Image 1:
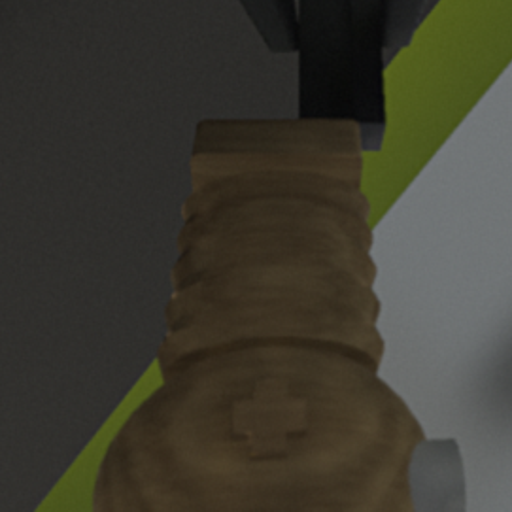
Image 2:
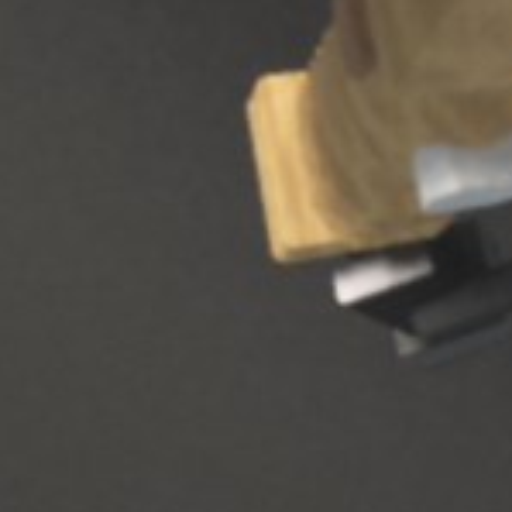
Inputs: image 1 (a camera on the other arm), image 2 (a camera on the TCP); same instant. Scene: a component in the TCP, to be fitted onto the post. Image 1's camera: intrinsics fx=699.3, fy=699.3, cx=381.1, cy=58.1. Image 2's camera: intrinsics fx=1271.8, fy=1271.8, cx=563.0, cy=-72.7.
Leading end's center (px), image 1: [278, 175]
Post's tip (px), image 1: [341, 139]
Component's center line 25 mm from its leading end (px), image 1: [274, 296]
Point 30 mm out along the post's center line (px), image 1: [346, 311]
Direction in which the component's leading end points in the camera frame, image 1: [-0.09, -0.60, 0.80]
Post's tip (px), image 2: [373, 240]
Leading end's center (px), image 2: [344, 167]
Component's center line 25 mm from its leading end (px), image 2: [382, 109]
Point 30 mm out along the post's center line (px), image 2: [324, 204]
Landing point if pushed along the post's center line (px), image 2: [354, 175]
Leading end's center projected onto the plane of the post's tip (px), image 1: [279, 141]
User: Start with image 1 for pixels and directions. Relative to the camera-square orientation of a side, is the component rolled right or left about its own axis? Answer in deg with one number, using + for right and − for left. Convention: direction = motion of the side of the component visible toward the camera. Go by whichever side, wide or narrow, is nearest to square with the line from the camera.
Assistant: -1.1
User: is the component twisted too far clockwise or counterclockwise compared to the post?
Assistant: clockwise
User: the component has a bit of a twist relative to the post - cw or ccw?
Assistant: cw
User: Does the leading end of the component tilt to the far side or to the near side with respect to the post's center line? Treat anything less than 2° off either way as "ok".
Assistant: Far side
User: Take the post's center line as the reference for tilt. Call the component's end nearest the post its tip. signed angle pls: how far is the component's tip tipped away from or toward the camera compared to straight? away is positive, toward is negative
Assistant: +27.8°
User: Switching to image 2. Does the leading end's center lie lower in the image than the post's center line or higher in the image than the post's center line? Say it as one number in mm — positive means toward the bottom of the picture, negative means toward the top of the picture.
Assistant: -10.7
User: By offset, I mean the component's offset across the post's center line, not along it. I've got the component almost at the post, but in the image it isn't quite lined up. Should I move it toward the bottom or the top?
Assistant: bottom
